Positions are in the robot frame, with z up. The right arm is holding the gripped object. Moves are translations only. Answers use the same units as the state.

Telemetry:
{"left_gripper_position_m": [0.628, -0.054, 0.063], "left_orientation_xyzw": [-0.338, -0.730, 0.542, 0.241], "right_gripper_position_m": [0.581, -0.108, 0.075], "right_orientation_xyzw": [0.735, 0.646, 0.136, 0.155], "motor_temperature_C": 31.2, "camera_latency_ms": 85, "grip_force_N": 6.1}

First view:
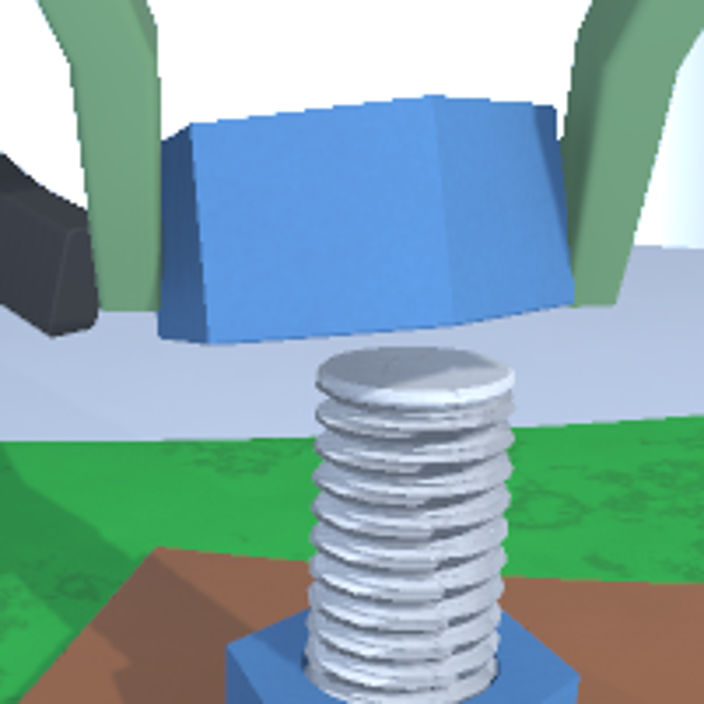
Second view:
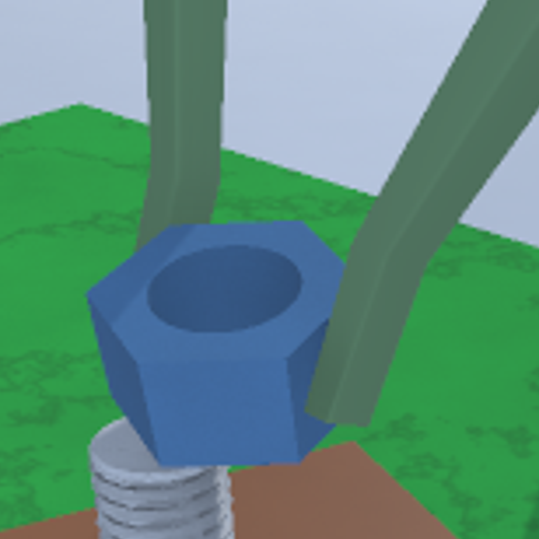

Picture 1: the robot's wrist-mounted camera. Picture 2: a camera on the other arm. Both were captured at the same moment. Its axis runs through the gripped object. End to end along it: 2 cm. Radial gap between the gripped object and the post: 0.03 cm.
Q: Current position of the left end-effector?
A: [0.628, -0.054, 0.063]

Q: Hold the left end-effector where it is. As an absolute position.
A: [0.628, -0.054, 0.063]

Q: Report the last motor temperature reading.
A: 31.2 C
